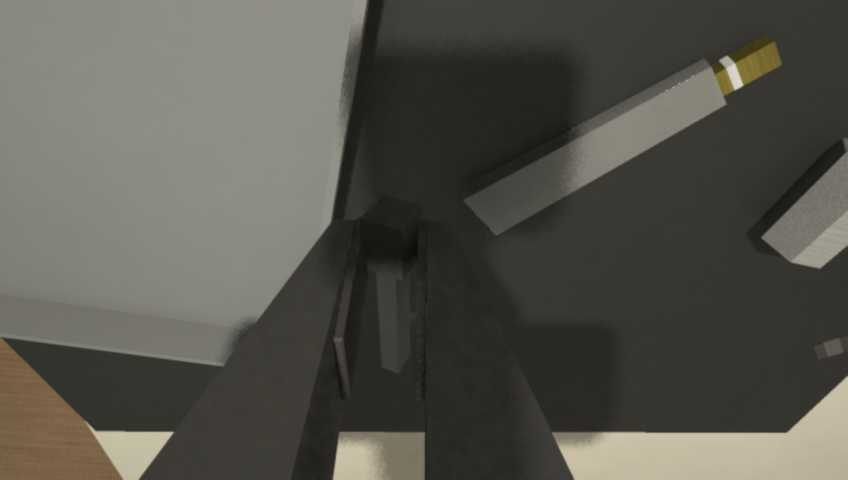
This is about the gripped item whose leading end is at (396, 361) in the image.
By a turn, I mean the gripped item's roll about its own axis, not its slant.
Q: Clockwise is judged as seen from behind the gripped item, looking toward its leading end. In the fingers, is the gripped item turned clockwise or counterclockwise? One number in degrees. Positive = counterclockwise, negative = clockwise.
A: -24

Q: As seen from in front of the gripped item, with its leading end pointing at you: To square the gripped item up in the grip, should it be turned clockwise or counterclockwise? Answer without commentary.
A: Clockwise

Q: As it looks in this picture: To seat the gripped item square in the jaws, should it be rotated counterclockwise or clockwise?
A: Counterclockwise

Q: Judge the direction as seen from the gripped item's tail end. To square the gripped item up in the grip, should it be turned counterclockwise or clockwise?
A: Counterclockwise
